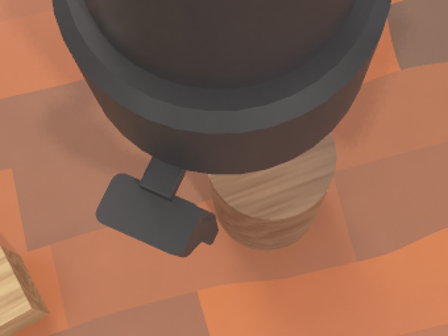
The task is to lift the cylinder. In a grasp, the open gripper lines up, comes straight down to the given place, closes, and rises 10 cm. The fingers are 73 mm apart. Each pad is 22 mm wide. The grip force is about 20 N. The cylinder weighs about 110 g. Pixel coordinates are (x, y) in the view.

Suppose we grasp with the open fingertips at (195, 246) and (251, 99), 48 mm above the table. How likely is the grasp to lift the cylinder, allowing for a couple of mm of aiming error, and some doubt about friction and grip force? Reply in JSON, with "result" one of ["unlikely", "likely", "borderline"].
{"result": "borderline"}
